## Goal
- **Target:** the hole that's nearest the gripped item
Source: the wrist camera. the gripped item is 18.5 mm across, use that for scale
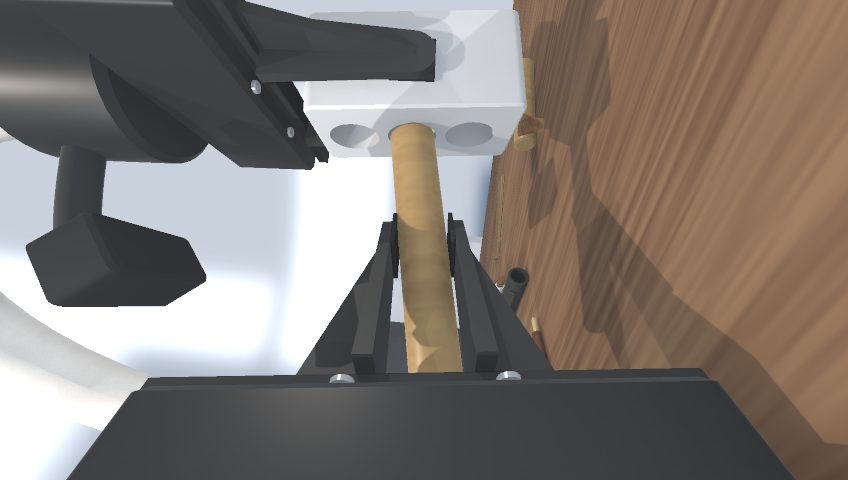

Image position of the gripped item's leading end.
(411,133)
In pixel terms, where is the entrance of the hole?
(412,136)
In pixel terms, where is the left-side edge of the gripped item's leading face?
(394,134)
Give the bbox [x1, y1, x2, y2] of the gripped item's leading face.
[394, 122, 429, 143]
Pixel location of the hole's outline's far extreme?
(412,147)
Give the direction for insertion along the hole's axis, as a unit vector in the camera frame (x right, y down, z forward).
[-0.02, -0.98, 0.20]
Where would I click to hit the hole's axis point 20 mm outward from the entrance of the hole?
(412,179)
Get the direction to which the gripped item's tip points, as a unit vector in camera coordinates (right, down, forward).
[-0.10, -0.95, 0.29]
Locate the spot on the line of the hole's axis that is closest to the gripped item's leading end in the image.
(412,138)
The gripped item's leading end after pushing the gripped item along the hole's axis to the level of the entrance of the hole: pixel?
(411,131)
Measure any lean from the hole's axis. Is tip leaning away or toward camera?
away
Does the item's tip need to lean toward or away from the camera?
It needs to lean toward the camera.
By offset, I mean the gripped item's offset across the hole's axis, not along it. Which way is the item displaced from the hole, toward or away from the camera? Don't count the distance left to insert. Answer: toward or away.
toward
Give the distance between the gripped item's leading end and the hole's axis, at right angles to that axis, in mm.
4.2 mm
